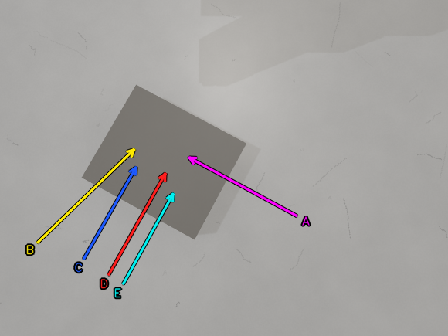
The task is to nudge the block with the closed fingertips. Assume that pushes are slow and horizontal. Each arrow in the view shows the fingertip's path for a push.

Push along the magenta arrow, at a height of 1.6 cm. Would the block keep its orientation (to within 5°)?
No

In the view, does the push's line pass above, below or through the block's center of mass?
Above it

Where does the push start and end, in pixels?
From (296, 215) to (189, 157)
